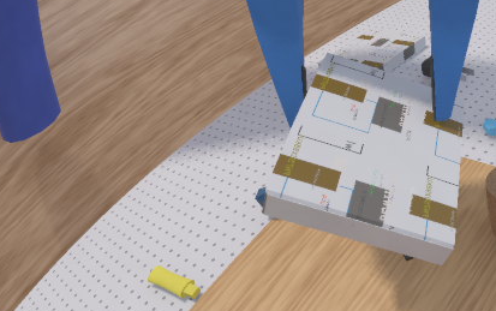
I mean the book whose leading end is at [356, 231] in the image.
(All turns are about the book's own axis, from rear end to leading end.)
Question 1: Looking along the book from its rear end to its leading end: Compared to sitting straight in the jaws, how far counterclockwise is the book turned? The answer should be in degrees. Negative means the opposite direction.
+22

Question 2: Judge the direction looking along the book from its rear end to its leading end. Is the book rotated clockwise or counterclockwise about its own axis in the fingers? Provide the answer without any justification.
Counterclockwise
